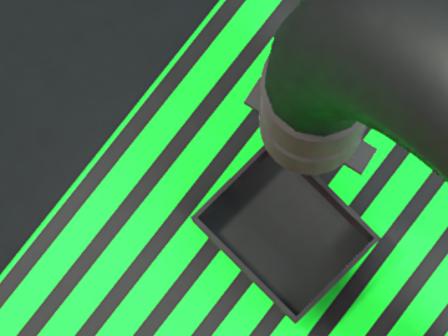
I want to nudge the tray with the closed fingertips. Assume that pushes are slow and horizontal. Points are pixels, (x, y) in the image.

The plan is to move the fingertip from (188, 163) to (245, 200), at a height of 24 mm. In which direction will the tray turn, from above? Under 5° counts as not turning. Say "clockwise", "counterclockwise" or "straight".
straight
